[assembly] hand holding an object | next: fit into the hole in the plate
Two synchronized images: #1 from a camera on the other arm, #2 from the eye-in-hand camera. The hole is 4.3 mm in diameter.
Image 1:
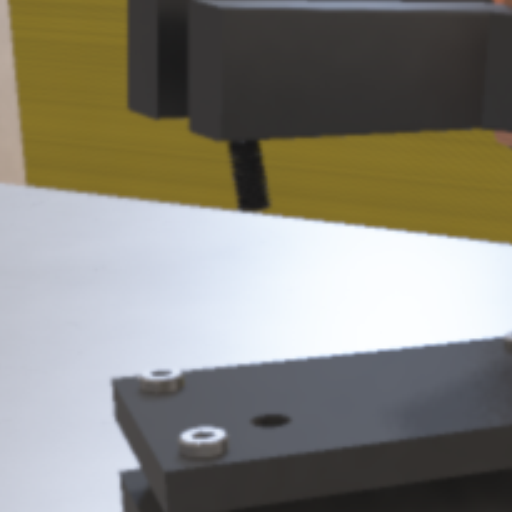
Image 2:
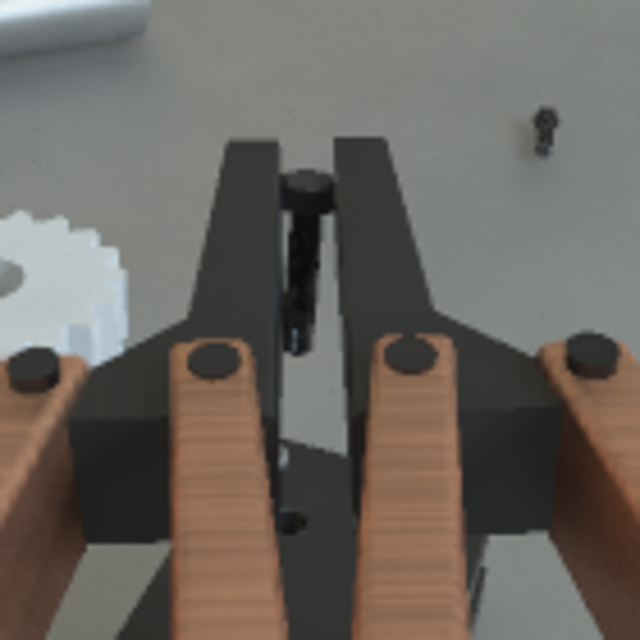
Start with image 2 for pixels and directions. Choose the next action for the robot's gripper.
Tilt the object's top 7 degrees closer to the camera, pivoting on its lower end. Shift the object 0.8 mm closer to the camera. Then guide it straight in.
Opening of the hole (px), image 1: [270, 420]
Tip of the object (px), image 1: [254, 208]
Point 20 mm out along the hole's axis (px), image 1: [262, 258]
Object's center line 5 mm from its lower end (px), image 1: [247, 165]
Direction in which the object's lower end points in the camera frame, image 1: [0.07, 0.92, 0.38]
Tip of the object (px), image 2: [296, 348]
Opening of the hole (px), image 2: [290, 520]
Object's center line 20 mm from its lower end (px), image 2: [308, 193]
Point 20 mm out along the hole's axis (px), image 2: [295, 394]
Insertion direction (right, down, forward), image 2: [-0.04, 0.91, 0.42]
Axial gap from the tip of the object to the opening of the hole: 26.1 mm
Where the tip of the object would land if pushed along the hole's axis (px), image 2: [289, 516]
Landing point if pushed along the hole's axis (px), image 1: [265, 422]
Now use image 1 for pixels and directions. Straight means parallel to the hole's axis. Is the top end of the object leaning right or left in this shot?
Left.
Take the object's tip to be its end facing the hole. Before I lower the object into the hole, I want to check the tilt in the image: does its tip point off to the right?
Yes
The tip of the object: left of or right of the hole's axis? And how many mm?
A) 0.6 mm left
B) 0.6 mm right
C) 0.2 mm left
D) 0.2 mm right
A
